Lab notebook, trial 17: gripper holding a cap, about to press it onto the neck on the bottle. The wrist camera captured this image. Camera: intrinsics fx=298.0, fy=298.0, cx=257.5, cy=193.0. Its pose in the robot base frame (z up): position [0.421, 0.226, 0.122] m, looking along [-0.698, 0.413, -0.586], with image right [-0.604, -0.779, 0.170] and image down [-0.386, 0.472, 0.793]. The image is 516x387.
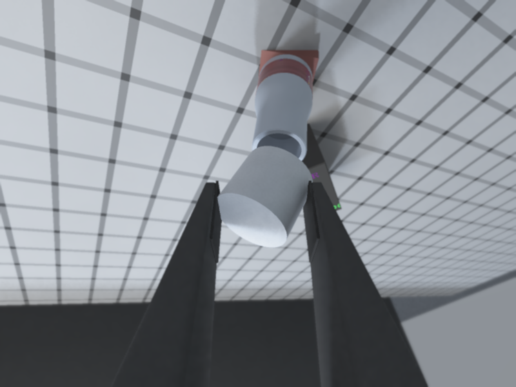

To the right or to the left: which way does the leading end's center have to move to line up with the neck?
Left
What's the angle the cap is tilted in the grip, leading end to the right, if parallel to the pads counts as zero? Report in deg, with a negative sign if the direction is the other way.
27
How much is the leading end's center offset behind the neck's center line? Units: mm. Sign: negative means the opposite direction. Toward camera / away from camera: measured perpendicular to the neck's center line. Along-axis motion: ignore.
-1.7
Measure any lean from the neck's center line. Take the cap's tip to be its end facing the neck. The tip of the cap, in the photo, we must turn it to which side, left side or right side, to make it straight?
left
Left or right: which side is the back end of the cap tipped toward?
Left
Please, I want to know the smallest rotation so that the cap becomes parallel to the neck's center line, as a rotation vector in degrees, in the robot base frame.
[16, -13, 0]
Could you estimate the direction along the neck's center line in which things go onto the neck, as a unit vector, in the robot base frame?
[-0.19, -0.20, -0.96]
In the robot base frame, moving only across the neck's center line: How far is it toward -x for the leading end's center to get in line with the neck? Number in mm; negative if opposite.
0.7
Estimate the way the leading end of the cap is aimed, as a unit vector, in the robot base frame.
[-0.39, -0.46, -0.80]
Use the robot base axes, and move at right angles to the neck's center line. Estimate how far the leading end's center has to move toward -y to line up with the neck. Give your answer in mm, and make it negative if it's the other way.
-1.8
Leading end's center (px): [279, 174]
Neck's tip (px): [278, 150]
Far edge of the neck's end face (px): [277, 168]
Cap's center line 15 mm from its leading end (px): [261, 202]
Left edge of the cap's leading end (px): [247, 162]
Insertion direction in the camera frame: [0.11, -0.78, 0.61]
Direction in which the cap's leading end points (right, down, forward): [0.45, -0.70, 0.55]
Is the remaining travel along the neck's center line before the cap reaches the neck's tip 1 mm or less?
No
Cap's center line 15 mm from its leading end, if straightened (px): [276, 206]
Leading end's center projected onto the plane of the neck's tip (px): [281, 147]
